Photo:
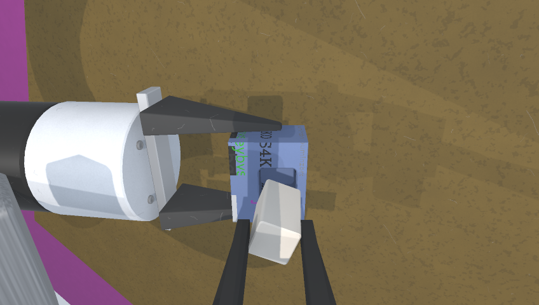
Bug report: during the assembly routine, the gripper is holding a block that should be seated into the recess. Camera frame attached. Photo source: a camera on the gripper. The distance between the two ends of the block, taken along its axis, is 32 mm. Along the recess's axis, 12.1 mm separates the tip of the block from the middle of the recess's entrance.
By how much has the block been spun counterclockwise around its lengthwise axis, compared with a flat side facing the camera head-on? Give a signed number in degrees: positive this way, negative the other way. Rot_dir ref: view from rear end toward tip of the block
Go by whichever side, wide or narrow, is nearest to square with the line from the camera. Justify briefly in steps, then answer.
Across its tip, its midline runs from (262, 192) to (293, 203)
Square to the camera, that would run from (261, 196) to (294, 199)
So it's rolled about 16° clockwise
Answer: -16
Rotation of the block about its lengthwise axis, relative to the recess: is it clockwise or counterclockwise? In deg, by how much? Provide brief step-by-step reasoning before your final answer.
Across its tip, its midline runs from (262, 192) to (293, 203)
Matched to the recess, that would run from (261, 197) to (294, 198)
So it's rolled about 20° clockwise
Answer: 20 degrees clockwise
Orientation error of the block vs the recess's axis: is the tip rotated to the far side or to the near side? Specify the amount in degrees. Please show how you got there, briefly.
Tip at (278, 198)
30 mm back along its center line: (273, 240)
If it were straight, that would be at (278, 240)
The difference has a component of 0.9 px to the far side
At about 2.04 px/mm, that's 0.9 / 2.04 = 0.4 mm
Its rear end leans asin(0.4 / 30) = 1° that way, so its tip points to the near side
Answer: 1 degree to the near side
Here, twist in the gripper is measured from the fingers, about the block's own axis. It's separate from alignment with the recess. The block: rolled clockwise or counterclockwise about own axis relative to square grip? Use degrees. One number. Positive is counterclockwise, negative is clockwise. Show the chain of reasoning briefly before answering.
Across its tip, its midline runs from (262, 192) to (293, 203)
Square in the fingers, that would run from (261, 197) to (294, 198)
So it's rolled about 20° clockwise
Answer: -20
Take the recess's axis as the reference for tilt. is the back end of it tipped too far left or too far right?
left
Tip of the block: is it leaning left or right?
Right.
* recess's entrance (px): (277, 185)
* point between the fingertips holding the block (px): (274, 224)
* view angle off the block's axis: 34 degrees
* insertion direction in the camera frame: [0.02, -0.41, 0.91]
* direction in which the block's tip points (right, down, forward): [0.08, -0.43, 0.90]
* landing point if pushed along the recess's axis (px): (277, 185)
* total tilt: 3 degrees
